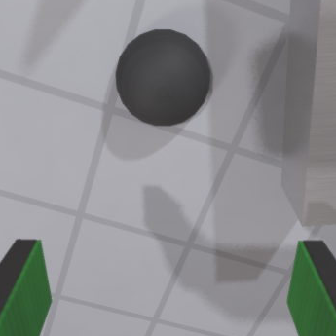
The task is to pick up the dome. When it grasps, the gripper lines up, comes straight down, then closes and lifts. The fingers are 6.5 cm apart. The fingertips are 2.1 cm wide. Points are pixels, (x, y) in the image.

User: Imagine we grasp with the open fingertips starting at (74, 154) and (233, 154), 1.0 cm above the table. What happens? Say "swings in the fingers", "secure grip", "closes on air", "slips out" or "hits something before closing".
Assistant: closes on air
